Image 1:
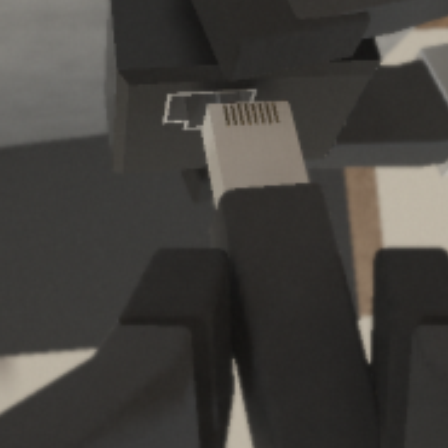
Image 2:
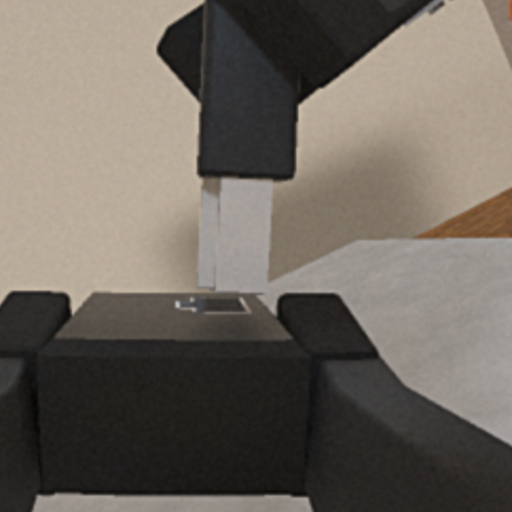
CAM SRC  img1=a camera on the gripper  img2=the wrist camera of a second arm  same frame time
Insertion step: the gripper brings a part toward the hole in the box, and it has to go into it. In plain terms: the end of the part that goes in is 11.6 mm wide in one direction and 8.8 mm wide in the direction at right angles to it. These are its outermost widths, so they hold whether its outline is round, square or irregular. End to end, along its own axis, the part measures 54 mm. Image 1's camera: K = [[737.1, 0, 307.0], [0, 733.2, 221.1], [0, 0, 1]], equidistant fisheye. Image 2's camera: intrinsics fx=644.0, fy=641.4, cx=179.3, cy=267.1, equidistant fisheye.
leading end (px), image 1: (243, 114)
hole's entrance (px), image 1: (209, 106)
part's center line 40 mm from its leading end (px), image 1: (304, 386)
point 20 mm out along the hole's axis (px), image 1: (231, 230)
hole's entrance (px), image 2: (218, 305)
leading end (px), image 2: (237, 288)
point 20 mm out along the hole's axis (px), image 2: (220, 165)
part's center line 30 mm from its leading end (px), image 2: (247, 70)
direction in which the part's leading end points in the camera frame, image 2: [-0.05, 0.99, 0.10]
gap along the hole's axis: 3 mm
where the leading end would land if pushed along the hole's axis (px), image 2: (236, 310)
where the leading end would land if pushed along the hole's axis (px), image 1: (240, 96)

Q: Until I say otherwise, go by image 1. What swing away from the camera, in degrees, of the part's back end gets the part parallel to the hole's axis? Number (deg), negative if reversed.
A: +2

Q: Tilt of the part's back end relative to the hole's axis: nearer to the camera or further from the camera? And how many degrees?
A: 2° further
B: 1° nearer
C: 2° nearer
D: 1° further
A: C

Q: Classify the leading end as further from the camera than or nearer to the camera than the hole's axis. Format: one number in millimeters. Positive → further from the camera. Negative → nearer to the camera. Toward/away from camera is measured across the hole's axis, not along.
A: -1

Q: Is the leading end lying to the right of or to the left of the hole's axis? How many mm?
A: right, 5 mm

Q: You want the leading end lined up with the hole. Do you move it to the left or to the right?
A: left

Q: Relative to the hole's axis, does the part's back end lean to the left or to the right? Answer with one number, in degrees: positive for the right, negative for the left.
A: +1

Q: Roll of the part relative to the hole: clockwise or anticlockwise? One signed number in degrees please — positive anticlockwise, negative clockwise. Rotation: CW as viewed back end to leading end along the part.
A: -1

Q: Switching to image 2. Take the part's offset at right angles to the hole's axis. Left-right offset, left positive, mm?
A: -3 mm
